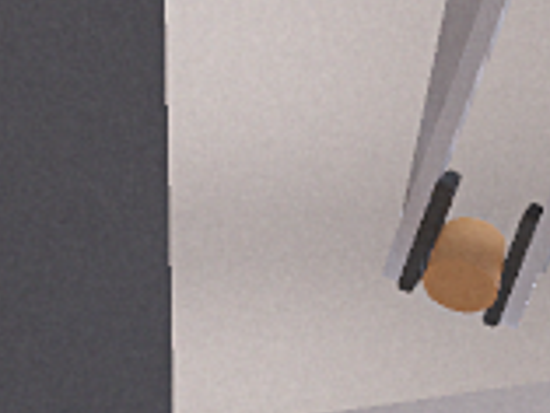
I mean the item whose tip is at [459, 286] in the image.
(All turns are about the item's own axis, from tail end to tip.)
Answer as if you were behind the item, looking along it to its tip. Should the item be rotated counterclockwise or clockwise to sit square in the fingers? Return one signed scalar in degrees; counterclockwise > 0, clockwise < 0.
5.7
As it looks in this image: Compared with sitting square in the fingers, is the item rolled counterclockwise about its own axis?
yes
